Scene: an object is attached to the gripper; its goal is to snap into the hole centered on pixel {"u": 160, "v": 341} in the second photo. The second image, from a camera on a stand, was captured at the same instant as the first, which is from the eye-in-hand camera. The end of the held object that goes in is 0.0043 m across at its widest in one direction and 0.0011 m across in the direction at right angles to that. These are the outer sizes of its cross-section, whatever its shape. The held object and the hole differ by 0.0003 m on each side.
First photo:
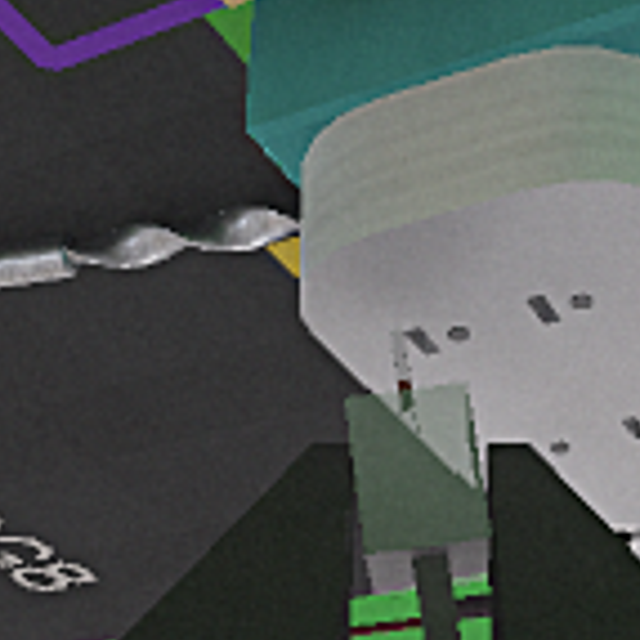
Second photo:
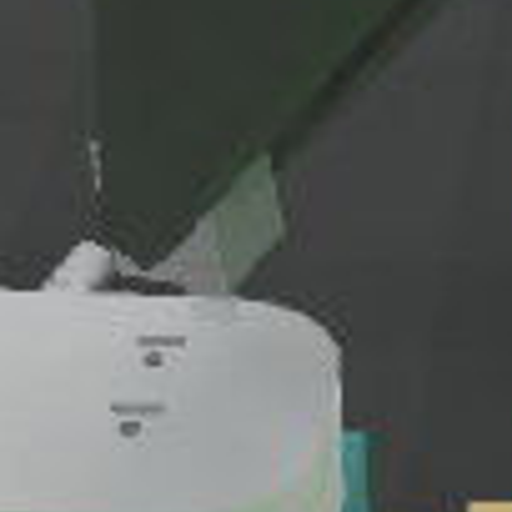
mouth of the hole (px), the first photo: x=422, y=341
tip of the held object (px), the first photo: x=397, y=339
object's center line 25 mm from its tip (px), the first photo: x=437, y=612
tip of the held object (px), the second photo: x=216, y=319
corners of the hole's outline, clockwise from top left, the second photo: x=136, y=335, x=187, y=337, x=184, y=346, x=133, y=344
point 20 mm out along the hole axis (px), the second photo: x=151, y=155
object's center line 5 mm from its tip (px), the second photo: x=206, y=275
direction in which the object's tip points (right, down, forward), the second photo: [0.13, 0.89, 0.43]
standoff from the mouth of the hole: 3 mm
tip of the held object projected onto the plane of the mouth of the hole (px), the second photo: x=217, y=343
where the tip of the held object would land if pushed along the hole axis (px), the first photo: x=397, y=314
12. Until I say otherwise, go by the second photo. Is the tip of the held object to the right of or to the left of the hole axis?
right
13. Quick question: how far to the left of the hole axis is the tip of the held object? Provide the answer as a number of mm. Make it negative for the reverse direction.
-5
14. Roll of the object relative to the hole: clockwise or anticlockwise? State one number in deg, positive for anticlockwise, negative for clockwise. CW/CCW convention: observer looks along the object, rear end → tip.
-23
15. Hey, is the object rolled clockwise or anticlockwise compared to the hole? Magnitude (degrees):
clockwise, 23°
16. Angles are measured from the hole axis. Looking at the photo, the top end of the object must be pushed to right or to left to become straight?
right
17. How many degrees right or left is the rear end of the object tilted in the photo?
9° left.
